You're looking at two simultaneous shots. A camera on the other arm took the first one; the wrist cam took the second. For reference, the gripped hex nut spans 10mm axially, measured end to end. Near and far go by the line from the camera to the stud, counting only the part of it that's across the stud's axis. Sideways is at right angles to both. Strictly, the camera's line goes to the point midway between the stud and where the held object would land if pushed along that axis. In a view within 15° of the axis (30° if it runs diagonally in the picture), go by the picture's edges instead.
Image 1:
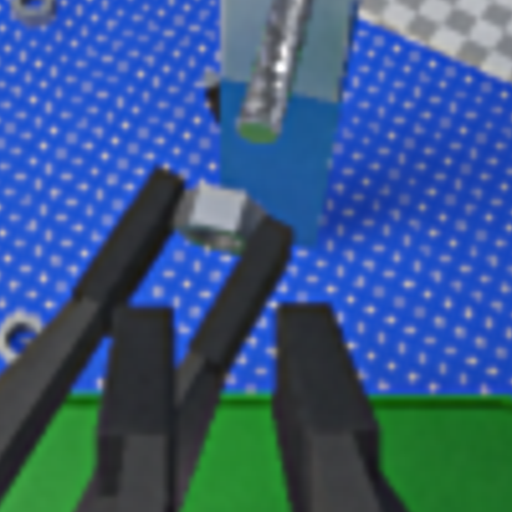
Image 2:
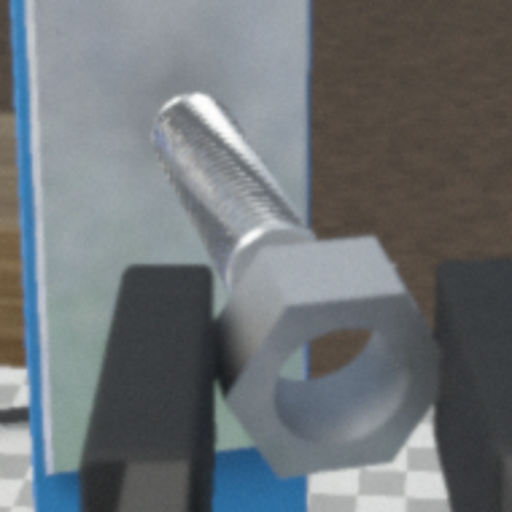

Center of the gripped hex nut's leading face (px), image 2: (313, 325)
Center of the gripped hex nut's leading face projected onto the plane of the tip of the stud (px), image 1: (247, 119)
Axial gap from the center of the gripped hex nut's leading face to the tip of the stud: 25 mm
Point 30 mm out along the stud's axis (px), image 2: (353, 401)
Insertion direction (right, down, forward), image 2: [-0.26, -0.27, 0.93]
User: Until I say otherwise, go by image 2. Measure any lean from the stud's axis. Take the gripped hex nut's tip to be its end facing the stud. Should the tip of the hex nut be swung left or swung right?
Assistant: It should be swung left.
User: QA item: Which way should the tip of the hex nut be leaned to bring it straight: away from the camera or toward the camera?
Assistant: The tip should be leaned 7° away from the camera.
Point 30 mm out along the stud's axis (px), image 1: (229, 232)
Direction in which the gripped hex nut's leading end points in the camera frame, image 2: [-0.25, -0.40, 0.88]
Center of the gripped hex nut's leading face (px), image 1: (224, 201)
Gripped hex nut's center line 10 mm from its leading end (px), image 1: (214, 238)
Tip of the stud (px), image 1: (257, 133)
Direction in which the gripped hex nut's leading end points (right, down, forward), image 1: [0.25, -0.90, 0.37]
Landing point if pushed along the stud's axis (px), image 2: (253, 226)
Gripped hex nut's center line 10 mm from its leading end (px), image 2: (340, 385)
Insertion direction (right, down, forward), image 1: [0.25, -0.84, 0.49]
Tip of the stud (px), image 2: (276, 273)
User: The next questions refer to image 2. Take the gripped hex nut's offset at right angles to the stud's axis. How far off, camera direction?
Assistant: 6 mm too close to the camera.
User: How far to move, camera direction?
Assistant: 6 mm away from the camera.
